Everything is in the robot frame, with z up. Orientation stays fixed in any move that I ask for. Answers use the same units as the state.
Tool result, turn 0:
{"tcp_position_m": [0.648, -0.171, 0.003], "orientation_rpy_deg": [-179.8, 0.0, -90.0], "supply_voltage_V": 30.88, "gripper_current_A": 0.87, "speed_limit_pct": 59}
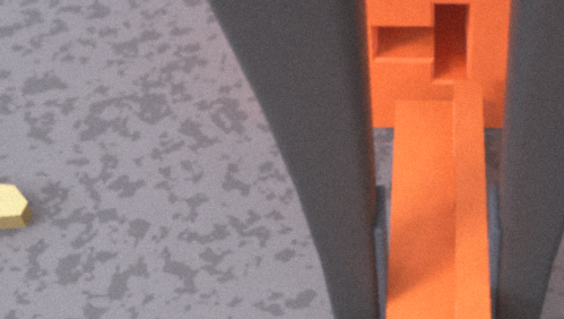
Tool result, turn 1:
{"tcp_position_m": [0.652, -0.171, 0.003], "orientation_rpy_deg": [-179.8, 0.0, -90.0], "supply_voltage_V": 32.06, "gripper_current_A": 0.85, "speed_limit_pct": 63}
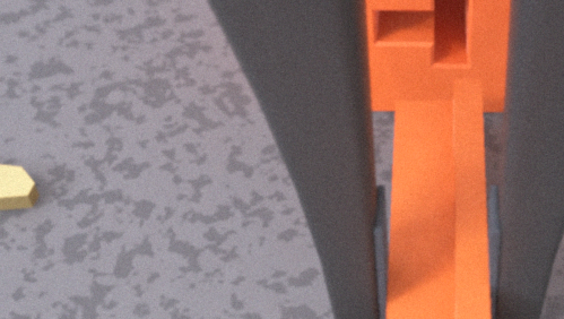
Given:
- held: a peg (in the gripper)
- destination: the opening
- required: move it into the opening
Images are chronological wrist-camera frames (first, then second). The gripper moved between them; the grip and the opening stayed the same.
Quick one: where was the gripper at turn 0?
[0.648, -0.171, 0.003]
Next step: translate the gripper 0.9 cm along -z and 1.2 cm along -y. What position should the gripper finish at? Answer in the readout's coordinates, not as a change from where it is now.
[0.652, -0.183, -0.006]
